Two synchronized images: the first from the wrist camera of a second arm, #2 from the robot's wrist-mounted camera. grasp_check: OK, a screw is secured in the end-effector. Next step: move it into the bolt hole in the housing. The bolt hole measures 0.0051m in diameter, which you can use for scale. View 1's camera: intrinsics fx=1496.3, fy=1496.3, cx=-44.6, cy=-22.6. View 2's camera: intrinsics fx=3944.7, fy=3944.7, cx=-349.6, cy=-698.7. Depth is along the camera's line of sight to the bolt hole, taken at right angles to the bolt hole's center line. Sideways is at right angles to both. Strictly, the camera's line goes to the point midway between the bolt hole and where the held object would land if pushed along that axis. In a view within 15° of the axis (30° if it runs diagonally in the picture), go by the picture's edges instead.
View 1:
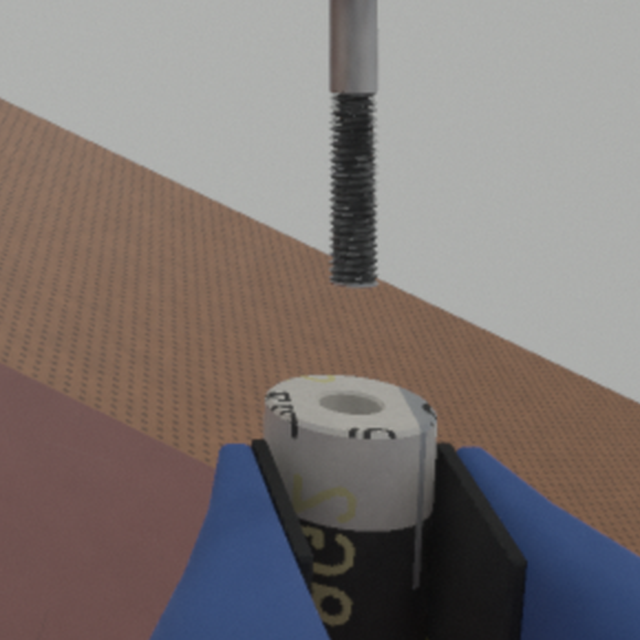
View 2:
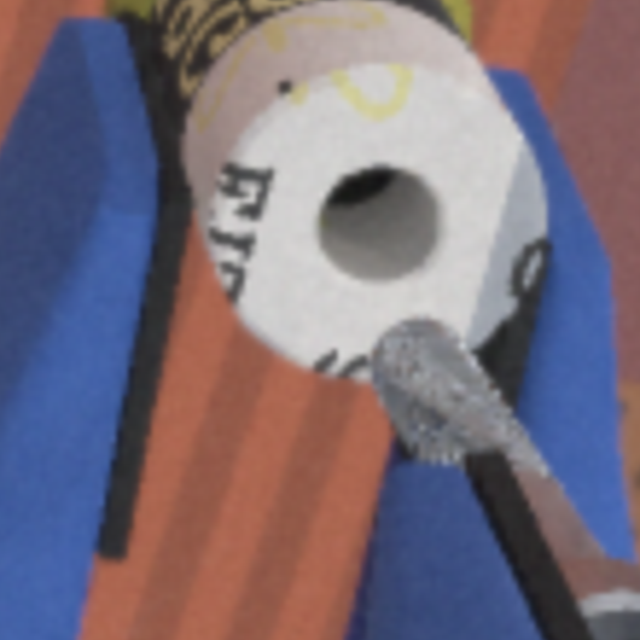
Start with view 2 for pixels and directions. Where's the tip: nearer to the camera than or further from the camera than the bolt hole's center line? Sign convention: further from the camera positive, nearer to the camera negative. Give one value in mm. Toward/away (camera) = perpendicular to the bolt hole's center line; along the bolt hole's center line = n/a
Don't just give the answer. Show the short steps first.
View 2: tip at [418, 365], bolt hole at [380, 227]
View 1: tip at [353, 284], bolt hole at [350, 402]
Let g be the gap along the axis, d the offset away from view 2's camera, and s the offset to the right in view 2
s ≈ -1.0 mm
In view 2 it looks 5.2 mm out along the axis: 0.45 g + 0.89 d + 0.01 s = 5.2
In view 1 it looks 9.3 mm out along the axis: 0.94 g - 0.22 d + 0.25 s = 9.3
Solving: g = 10.3 mm, d = 0.6 mm
Final answer: +0.6
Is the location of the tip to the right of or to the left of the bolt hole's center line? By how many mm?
left, 1.0 mm
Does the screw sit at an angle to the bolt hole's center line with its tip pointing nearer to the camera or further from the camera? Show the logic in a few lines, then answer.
Tip at [418, 365]
10 mm back along its center line: [477, 460]
If it were straight, that would be at [476, 491]
The difference has a component of 27.0 px nearer to the camera
At about 25.55 px/mm, that's 27.0 / 25.55 = 1.1 mm
Its rear end leans asin(1.1 / 10) = 6° that way, so its tip points further from the camera
Final answer: further
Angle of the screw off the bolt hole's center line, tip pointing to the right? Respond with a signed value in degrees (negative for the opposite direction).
-3
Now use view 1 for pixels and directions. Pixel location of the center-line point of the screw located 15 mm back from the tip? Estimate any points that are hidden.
[353, 100]
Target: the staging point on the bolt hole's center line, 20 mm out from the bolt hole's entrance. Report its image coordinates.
[360, 165]
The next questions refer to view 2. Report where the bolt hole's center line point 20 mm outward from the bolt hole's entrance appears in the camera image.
[491, 461]
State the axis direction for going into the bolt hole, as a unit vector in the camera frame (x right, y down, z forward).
[-0.02, -0.19, 0.98]
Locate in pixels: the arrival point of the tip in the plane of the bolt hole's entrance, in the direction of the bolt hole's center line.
[365, 251]
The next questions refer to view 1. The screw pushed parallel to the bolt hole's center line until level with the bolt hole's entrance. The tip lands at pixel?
[348, 406]
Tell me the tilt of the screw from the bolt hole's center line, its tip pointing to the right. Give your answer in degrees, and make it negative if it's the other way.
+3
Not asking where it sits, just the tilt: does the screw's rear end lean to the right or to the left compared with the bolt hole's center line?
left
